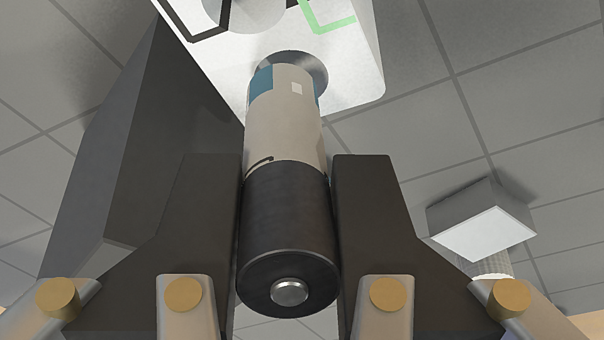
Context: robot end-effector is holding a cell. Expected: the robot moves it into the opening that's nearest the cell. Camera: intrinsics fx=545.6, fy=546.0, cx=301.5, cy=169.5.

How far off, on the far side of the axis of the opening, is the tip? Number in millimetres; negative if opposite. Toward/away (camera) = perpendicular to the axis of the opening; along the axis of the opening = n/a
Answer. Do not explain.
0
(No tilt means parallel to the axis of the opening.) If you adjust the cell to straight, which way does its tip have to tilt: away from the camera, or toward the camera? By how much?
Toward the camera, 13 degrees
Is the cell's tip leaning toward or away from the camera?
It's leaning away from the camera.
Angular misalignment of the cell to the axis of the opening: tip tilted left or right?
Left
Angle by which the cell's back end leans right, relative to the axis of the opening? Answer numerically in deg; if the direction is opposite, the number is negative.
2
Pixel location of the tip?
(282, 93)
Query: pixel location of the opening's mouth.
(291, 79)
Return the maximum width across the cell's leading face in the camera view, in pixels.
70
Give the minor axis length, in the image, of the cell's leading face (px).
60
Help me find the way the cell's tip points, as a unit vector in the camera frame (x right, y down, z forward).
[-0.05, -0.62, 0.78]
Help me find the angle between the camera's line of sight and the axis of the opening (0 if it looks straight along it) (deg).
42
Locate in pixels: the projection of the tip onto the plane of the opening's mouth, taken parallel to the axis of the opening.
(282, 80)
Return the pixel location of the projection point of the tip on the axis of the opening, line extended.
(291, 92)
